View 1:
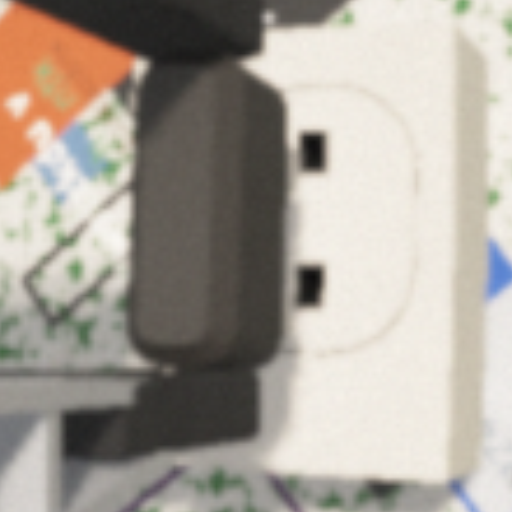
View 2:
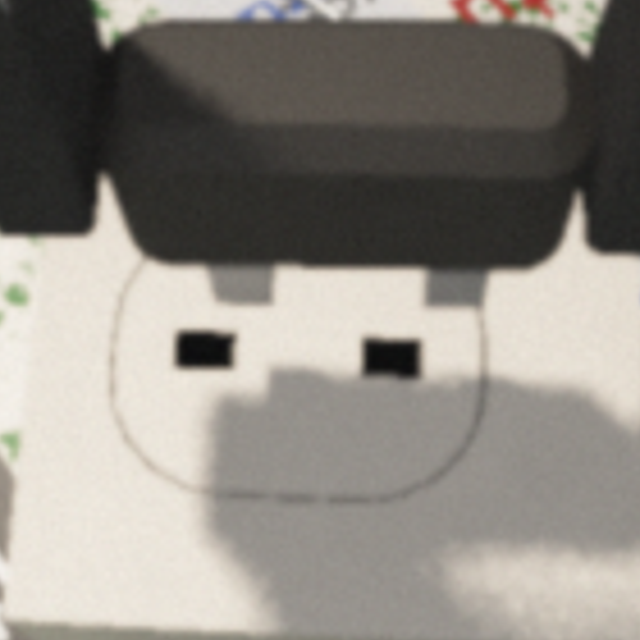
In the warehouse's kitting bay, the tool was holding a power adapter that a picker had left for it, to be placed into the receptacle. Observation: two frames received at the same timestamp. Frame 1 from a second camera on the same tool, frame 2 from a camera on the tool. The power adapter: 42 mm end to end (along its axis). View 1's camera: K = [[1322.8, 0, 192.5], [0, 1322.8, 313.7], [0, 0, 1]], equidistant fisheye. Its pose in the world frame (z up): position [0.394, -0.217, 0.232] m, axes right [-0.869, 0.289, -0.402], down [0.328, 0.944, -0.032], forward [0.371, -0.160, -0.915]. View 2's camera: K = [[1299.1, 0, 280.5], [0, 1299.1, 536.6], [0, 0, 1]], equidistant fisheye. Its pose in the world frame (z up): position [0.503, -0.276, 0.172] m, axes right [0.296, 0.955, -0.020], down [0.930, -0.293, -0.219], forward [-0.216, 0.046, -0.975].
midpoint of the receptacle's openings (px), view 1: (311, 218)
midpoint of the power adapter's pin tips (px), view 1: (286, 244)
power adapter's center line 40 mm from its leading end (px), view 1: (180, 204)
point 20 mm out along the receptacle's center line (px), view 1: (268, 205)
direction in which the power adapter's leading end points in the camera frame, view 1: [0.39, 0.07, 0.92]
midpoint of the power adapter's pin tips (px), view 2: (349, 291)
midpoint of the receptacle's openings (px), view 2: (298, 353)
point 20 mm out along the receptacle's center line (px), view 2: (296, 284)
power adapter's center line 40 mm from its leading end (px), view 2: (341, 84)
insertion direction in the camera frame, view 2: [0.02, 0.22, 0.98]
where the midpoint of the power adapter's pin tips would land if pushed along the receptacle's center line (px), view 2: (345, 344)
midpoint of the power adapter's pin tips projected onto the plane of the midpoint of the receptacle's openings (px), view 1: (318, 252)

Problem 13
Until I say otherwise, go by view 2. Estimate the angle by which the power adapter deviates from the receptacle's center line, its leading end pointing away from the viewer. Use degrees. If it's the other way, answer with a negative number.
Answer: -1

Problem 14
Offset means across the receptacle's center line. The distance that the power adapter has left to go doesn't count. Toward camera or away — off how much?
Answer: 1.3 mm away from the camera.

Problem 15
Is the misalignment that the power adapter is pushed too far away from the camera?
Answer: Yes

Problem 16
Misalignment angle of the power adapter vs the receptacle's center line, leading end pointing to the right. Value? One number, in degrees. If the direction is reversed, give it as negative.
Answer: 2

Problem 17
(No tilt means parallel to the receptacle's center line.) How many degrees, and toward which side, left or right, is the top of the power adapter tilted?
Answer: 2 degrees, left

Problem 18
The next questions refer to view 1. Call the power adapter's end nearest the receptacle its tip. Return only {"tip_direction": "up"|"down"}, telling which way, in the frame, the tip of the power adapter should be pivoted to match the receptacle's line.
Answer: {"tip_direction": "up"}
